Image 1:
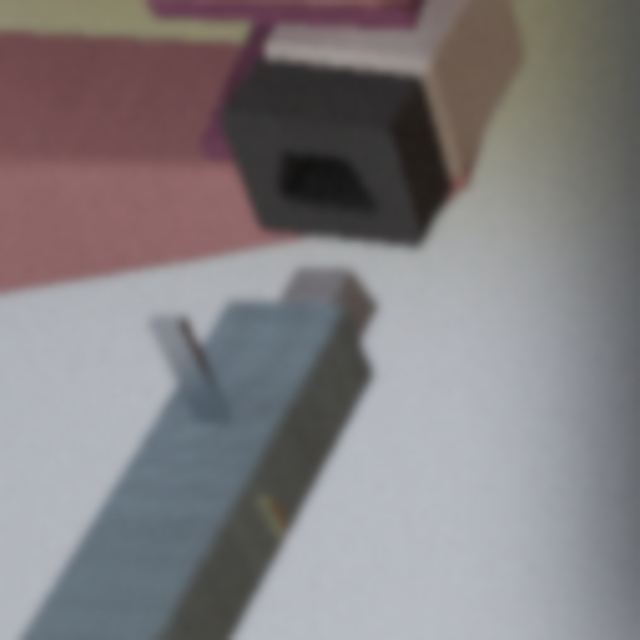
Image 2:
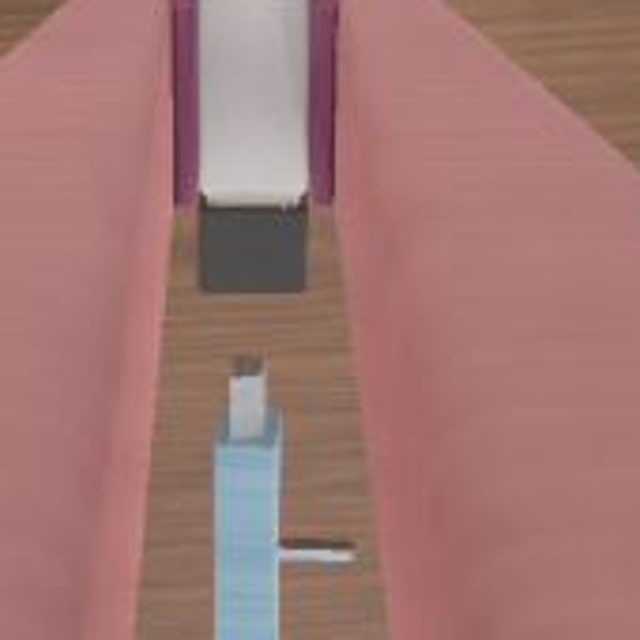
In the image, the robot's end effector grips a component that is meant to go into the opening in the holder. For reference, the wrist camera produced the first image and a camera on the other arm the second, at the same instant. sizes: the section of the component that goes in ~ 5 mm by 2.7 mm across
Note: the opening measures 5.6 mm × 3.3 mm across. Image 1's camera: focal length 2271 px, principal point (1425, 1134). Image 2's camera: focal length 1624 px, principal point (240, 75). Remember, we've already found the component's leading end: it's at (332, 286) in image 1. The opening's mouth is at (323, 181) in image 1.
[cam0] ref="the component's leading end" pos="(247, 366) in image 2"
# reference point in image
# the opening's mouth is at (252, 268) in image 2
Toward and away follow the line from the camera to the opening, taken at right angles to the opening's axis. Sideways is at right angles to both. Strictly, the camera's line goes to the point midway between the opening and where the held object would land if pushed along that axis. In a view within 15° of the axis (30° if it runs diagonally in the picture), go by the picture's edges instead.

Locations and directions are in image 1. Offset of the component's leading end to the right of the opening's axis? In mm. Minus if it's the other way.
3.2

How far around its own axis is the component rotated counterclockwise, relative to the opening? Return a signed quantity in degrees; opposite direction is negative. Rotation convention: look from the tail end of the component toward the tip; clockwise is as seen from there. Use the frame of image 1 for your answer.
4.2

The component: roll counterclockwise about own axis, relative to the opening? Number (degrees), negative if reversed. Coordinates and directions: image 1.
4.2

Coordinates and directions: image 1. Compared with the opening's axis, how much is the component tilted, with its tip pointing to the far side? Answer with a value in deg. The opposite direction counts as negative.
0.0
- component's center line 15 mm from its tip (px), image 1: (241, 445)
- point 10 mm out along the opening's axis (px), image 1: (265, 276)
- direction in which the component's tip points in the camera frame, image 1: [0.06, -0.81, 0.59]
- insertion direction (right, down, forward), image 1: [0.06, -0.81, 0.59]
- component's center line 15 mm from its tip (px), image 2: (247, 535)
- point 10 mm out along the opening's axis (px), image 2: (252, 389)
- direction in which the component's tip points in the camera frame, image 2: [0.00, -0.97, -0.23]
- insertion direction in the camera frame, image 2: [0.00, -0.97, -0.23]
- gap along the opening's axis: 9.7 mm
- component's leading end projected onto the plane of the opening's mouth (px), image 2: (247, 252)
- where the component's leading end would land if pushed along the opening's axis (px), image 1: (385, 194)

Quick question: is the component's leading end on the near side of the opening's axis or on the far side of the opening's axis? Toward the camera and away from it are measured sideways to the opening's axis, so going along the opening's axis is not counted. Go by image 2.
far side

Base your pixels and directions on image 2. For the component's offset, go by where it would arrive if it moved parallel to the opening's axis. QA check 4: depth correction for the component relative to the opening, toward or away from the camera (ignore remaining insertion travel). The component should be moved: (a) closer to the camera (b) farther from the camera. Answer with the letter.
a
